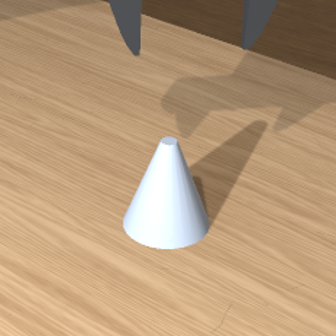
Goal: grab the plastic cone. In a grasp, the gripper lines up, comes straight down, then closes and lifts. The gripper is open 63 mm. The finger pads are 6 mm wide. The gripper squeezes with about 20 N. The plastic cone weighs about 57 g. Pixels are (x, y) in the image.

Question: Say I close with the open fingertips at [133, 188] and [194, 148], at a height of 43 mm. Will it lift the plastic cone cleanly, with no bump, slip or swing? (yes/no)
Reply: yes
